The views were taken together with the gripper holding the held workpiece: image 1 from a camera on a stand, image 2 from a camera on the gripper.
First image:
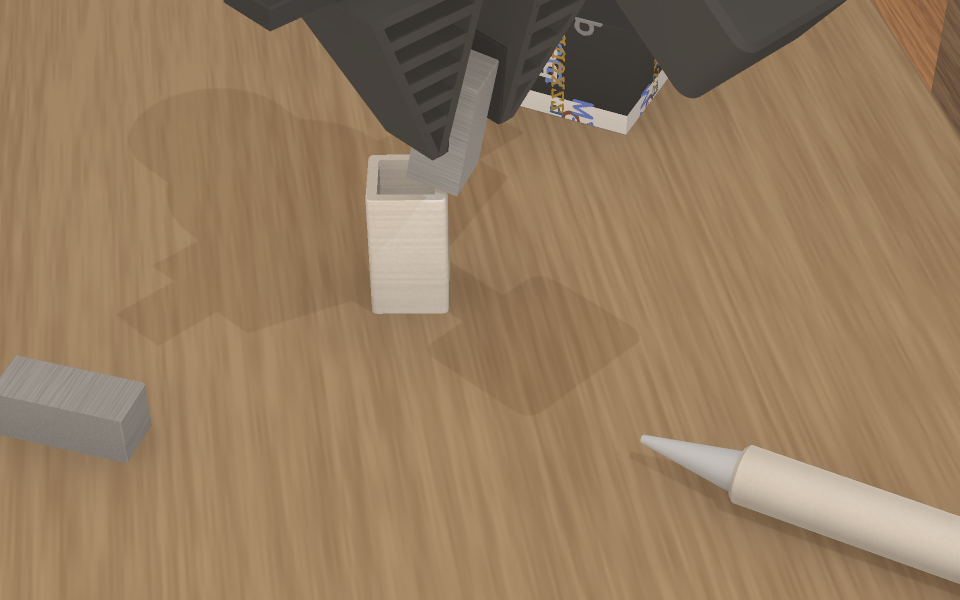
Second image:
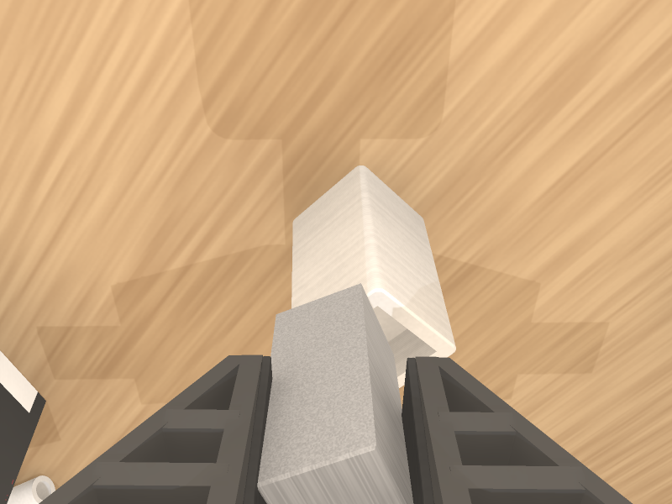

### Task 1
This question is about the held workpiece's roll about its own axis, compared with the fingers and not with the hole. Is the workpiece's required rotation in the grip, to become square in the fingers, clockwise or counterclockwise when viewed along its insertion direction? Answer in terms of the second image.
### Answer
Clockwise

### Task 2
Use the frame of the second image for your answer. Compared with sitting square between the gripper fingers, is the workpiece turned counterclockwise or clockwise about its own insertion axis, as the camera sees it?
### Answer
Counterclockwise

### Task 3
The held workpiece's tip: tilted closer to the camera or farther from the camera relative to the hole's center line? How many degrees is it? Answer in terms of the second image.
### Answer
12 degrees farther

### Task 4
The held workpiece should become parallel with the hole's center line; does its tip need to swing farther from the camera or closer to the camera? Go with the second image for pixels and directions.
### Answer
Closer

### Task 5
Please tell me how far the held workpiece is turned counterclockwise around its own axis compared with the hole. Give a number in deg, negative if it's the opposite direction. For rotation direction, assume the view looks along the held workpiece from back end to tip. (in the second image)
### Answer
-22

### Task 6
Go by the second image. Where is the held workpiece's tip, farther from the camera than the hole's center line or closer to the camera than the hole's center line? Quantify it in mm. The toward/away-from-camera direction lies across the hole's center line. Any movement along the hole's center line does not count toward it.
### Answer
6.9 mm closer

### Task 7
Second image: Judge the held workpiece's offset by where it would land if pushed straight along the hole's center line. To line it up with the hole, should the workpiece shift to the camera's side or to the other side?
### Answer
the other side

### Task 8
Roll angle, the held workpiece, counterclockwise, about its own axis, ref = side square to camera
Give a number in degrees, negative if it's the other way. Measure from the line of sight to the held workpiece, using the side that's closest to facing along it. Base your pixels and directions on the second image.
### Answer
22

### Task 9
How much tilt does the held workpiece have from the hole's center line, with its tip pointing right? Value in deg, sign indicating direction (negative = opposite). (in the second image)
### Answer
1

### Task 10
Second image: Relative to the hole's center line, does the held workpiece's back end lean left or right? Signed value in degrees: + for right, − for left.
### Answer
-1
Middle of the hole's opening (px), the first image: [406, 177]
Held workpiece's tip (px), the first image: [441, 170]
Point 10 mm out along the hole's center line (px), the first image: [405, 145]
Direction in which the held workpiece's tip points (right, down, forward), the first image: [-0.16, 0.67, 0.72]
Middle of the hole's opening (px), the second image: [374, 352]
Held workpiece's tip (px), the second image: [335, 333]
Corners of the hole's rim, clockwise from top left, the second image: [310, 353], [377, 305], [436, 351], [371, 394]
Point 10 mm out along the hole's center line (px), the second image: [379, 400]
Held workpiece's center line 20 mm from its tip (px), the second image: [337, 418]
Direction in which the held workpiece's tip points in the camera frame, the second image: [-0.01, -0.44, 0.90]
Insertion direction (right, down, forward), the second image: [-0.04, -0.61, 0.79]
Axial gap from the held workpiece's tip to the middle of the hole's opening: 1.8 mm
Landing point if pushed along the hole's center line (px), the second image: [335, 325]
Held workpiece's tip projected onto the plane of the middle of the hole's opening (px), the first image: [442, 176]

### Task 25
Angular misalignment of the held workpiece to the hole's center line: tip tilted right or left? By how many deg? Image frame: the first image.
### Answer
9 degrees left

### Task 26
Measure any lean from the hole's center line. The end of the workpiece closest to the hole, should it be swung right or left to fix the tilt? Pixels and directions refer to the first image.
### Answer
It should be swung right.
